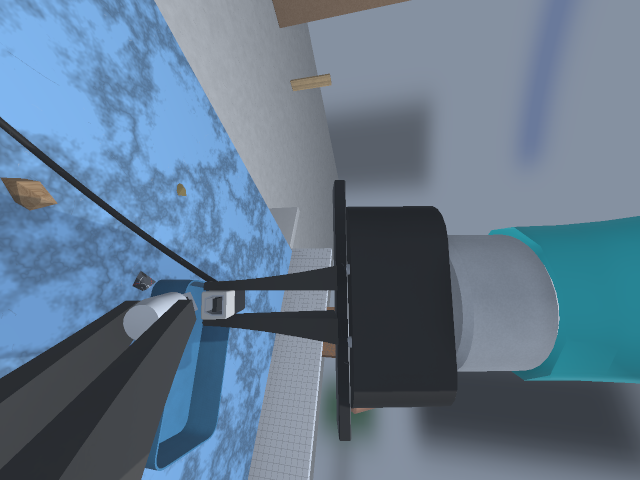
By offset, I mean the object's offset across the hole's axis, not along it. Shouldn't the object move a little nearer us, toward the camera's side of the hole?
Yes

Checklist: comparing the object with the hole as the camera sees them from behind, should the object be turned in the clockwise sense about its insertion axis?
Yes

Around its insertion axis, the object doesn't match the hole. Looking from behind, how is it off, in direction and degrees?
Counter-clockwise by 24°

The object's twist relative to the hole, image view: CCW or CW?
CCW

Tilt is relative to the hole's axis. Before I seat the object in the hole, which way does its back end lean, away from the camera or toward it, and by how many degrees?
Toward the camera, by 3 degrees.

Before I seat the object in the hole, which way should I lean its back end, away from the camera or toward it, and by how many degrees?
Away from the camera, by 3 degrees.

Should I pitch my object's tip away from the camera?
No.

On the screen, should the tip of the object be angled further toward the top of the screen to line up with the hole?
No

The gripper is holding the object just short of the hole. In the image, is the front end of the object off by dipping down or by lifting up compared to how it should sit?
up

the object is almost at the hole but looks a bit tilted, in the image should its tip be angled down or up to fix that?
its tip should be angled down.

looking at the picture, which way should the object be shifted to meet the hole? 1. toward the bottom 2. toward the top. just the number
1

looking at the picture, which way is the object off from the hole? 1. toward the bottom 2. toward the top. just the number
2

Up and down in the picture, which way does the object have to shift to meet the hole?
Down
